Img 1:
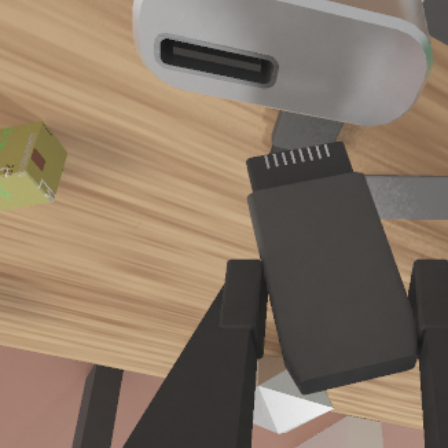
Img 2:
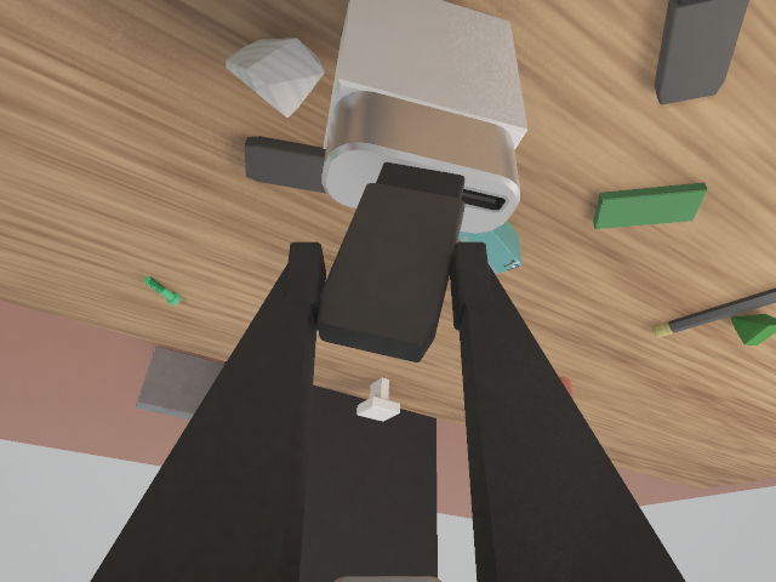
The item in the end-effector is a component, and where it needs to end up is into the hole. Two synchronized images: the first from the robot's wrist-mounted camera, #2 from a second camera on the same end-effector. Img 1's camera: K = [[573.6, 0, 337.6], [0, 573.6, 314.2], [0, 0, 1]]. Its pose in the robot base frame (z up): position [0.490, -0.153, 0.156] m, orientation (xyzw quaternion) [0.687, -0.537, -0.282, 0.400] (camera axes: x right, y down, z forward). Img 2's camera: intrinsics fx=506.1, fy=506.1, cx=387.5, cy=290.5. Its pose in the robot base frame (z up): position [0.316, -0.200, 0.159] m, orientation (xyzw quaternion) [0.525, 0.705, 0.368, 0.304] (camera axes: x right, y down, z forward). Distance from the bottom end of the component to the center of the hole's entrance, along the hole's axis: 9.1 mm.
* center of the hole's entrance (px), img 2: (468, 197)
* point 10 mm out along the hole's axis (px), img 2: (470, 223)
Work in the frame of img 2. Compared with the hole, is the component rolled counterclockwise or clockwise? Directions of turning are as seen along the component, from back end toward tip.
counterclockwise
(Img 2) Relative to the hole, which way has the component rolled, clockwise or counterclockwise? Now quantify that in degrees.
counterclockwise, 15°
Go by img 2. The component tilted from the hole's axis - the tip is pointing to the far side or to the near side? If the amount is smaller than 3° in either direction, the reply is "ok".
far side
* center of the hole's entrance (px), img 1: (217, 62)
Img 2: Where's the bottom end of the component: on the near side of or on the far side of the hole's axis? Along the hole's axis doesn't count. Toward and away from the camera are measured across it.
near side
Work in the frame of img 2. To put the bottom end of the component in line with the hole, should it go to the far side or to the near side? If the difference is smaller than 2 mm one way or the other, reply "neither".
far side
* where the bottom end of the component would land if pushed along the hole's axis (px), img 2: (423, 151)
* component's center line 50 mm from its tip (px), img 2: (371, 335)
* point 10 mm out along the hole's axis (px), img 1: (213, 95)
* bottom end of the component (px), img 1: (295, 157)
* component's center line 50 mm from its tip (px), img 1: (356, 366)
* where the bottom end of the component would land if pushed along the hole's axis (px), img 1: (295, 128)
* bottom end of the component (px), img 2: (423, 175)
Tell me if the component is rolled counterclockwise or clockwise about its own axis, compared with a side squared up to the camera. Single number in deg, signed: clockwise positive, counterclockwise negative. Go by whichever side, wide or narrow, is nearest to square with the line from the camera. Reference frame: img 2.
-10
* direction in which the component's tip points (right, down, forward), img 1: [-0.25, -0.86, 0.44]
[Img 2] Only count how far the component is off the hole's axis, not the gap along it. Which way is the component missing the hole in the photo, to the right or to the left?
It's missing it to the left.
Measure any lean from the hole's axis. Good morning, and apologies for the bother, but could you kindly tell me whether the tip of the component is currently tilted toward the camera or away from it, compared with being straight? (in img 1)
Toward
